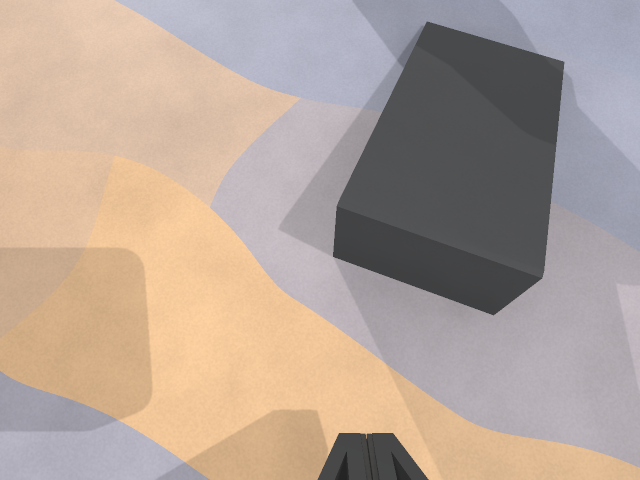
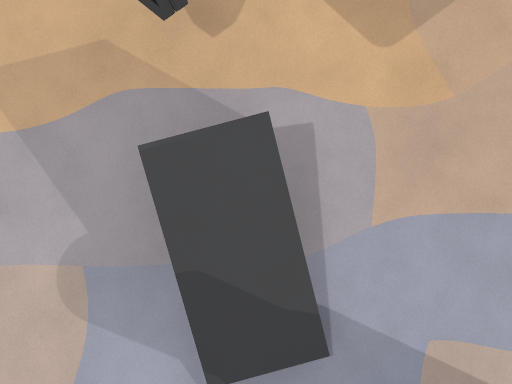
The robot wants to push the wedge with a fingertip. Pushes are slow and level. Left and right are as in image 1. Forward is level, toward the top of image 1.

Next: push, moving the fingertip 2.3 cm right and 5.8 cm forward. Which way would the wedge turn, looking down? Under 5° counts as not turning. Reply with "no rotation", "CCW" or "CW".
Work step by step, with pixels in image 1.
The push goes from (365, 455) to (446, 211).
In image 1, it goes mostly up.
The center of mass is at (453, 170). Projected to the push's height, it's at (470, 135).
The push's line passes through the center of mass.
Pushing up, through the center of mass, slides it with almost no turn.
Answer: no rotation
